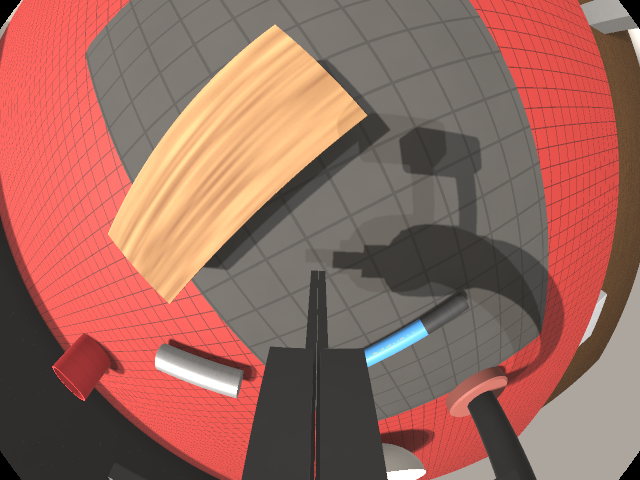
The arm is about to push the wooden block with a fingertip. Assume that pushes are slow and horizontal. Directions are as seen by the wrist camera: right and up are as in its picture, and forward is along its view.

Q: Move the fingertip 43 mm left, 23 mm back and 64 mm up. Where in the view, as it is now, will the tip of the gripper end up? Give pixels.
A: (234, 160)

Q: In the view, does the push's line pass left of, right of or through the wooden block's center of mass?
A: Right of it

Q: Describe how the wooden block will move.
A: It slides, and turns counterclockwise by about 20° (seen from above).
